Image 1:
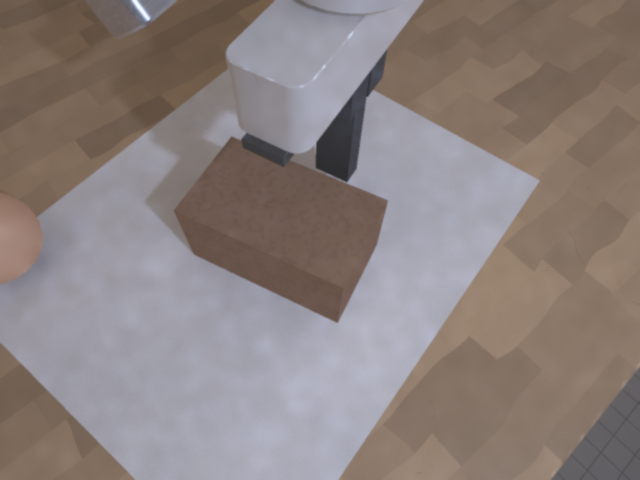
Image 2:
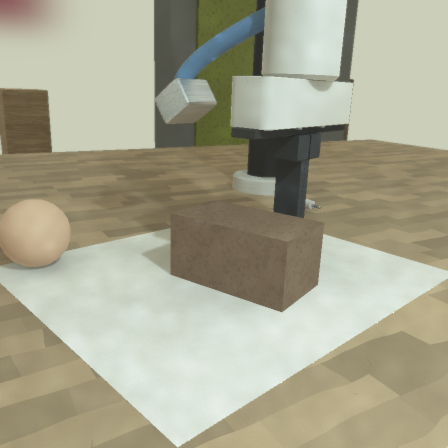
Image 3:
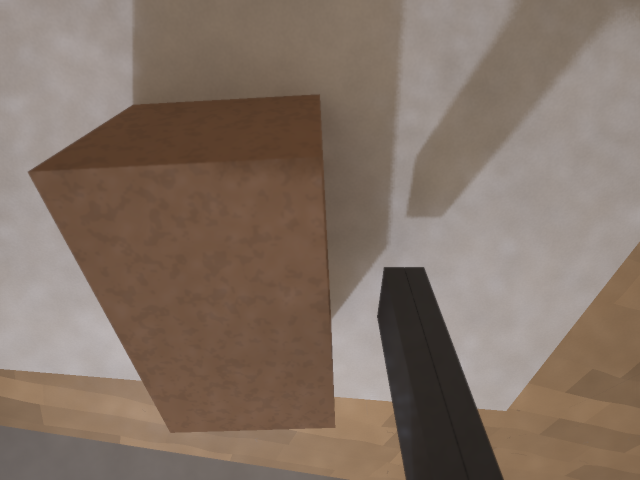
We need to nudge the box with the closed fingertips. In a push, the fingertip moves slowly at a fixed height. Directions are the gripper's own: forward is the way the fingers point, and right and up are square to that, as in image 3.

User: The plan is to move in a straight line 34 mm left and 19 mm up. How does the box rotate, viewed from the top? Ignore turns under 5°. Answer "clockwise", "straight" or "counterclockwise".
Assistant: counterclockwise

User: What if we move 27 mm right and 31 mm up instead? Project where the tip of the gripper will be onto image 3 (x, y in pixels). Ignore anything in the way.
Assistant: (513, 205)

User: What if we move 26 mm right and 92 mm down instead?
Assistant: (430, 440)
